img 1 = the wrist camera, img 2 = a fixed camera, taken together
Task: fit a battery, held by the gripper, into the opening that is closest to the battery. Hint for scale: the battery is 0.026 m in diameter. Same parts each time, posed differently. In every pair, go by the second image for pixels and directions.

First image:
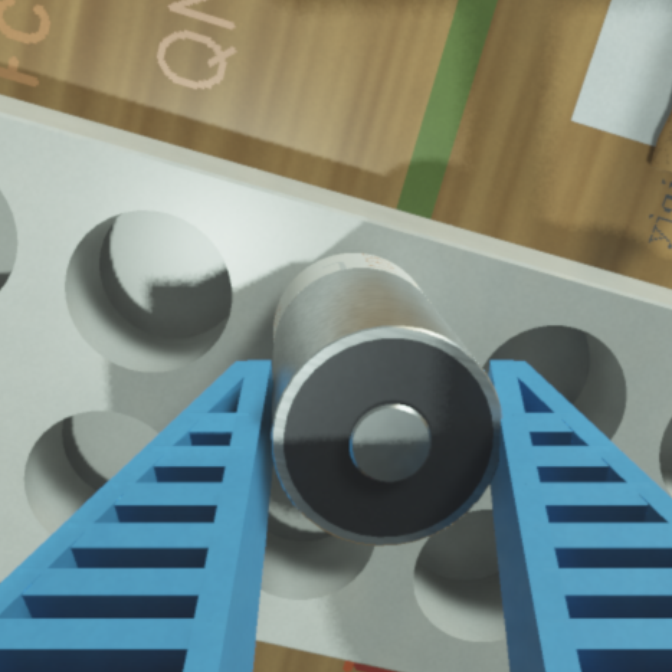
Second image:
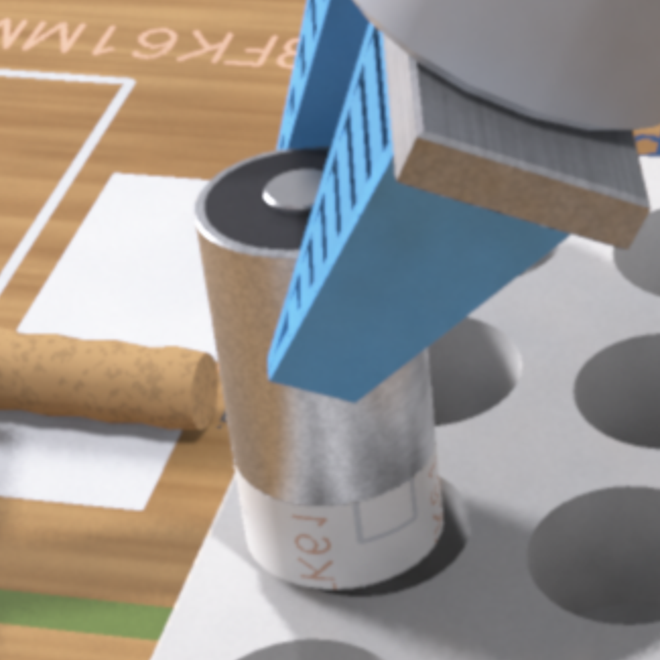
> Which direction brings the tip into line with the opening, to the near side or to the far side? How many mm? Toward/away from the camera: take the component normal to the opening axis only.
0.3 mm to the far side
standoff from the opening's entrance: 0.8 mm

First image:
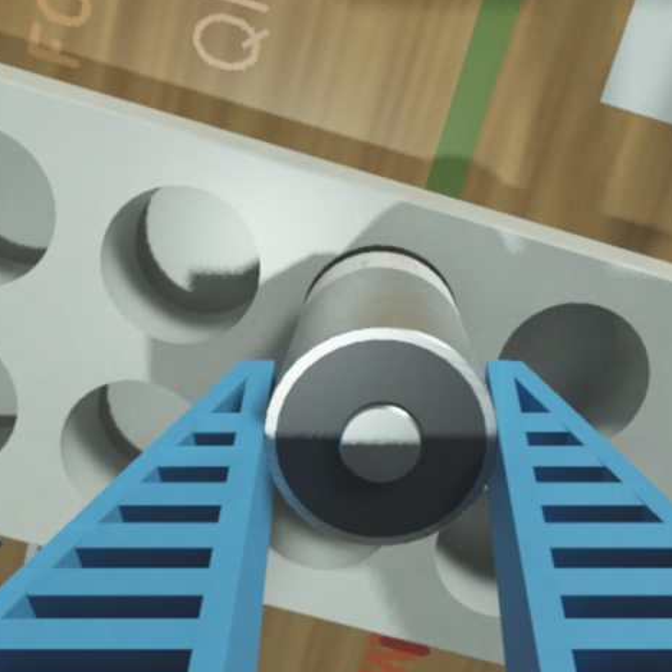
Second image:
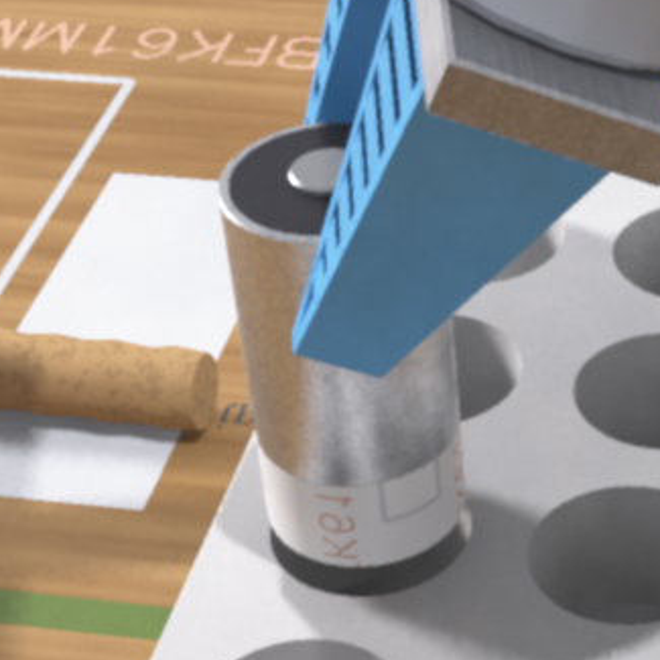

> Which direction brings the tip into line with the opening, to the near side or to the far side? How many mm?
0.0 mm
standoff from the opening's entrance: 4.6 mm

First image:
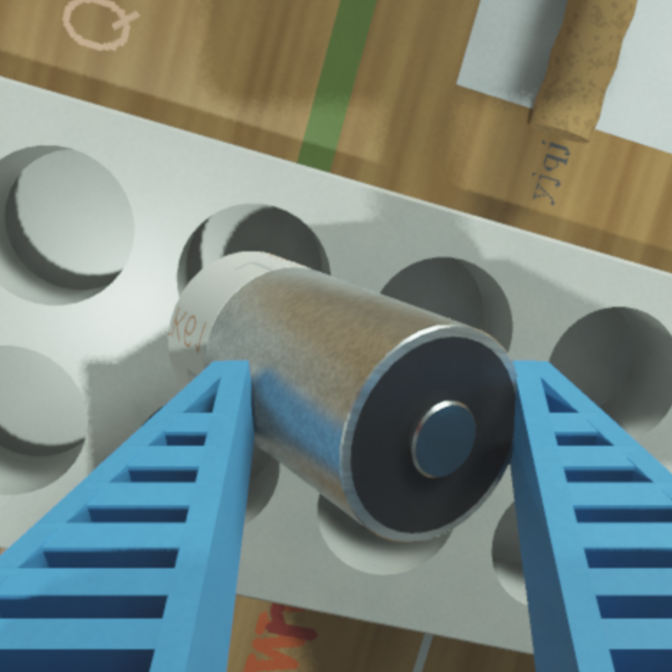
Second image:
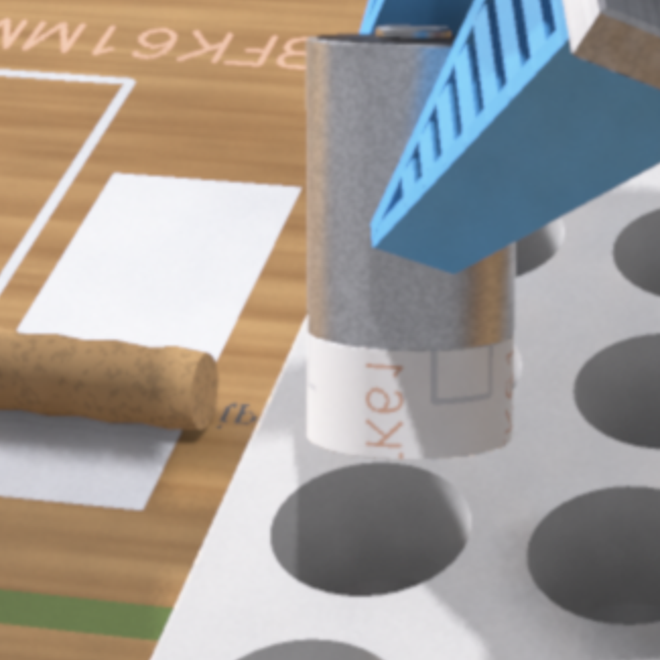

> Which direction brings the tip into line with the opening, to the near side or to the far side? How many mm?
1.8 mm to the far side
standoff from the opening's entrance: 15.9 mm

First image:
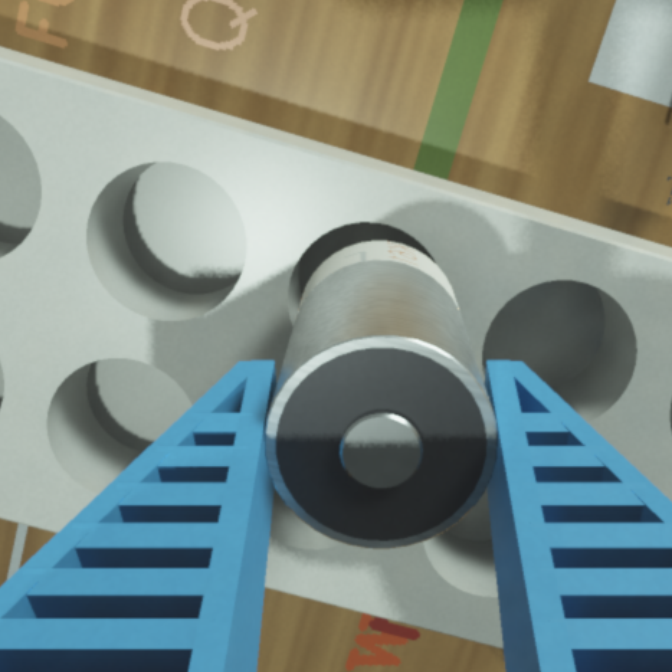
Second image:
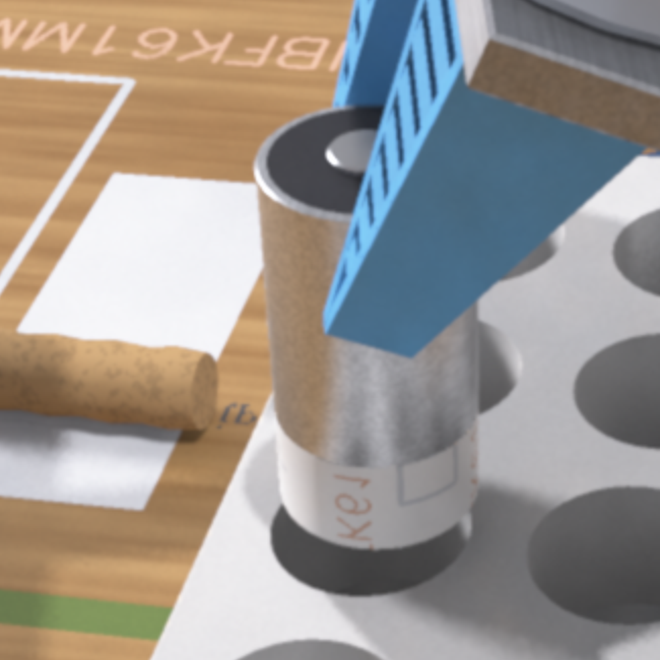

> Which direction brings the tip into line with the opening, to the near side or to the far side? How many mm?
2.0 mm to the near side
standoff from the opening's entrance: 5.4 mm
